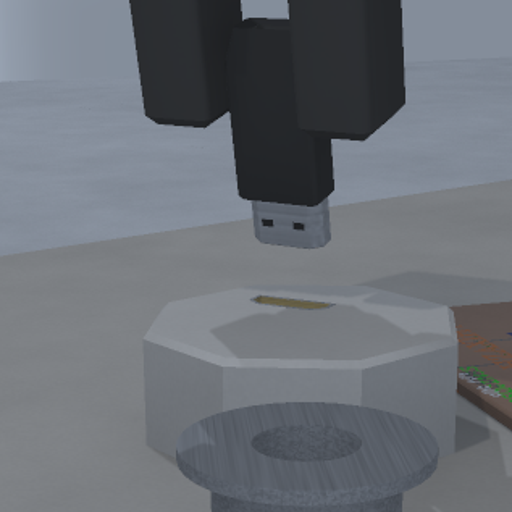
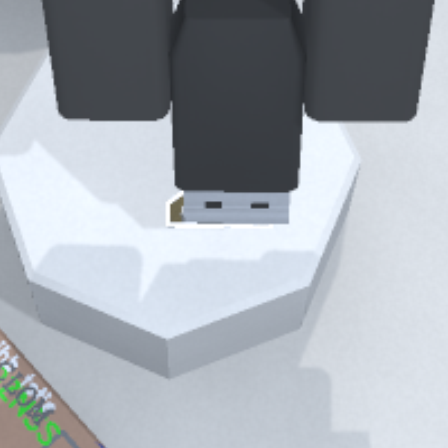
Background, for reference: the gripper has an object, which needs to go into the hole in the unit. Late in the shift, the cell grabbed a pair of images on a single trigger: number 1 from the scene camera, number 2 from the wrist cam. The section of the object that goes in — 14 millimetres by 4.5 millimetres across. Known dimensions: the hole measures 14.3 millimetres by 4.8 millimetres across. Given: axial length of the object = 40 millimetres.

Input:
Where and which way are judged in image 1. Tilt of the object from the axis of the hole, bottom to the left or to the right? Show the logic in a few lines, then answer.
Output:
Bottom at (290, 241)
30 mm back along its center line: (276, 79)
If it were straight, that would be at (290, 71)
The difference has a component of 13.9 px to the left
At about 5.84 px/mm, that's 13.9 / 5.84 = 2.4 mm
Its tail end leans asin(2.4 / 30) = 5° that way, so its bottom points to the right
Answer: right

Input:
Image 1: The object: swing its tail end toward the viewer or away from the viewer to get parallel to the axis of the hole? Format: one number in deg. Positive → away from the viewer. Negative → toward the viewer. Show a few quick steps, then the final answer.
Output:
If it were straight, the object would be seen about 78° from end-on
It's seen about 66° from end-on
Its tail end leans 78 - 66 = 12° toward the viewer, so its bottom points away from the viewer
Answer: 12

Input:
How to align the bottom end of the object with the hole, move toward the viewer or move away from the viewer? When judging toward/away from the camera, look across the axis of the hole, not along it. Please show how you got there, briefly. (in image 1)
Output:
Image 1: bottom at (290, 241), hole at (289, 303)
Image 2: bottom at (236, 211), hole at (219, 208)
Let g be the gap along the axis, d the offset away from image 1's camera, and s the offset to the right in image 1
s ≈ 0.2 mm
In image 1 it looks 11.0 mm out along the axis: 0.97 g + 0.24 d = 11.0
In image 2 it looks -0.3 mm out along the axis: 0.41 g - 0.81 d - 0.43 s = -0.3
Solving: g = 10.0 mm, d = 5.3 mm
Answer: toward
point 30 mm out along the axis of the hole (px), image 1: (289, 133)
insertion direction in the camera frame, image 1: [0.02, 0.95, 0.30]
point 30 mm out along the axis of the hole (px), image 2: (223, 110)
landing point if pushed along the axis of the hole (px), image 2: (234, 239)
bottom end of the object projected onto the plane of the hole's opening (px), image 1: (290, 296)
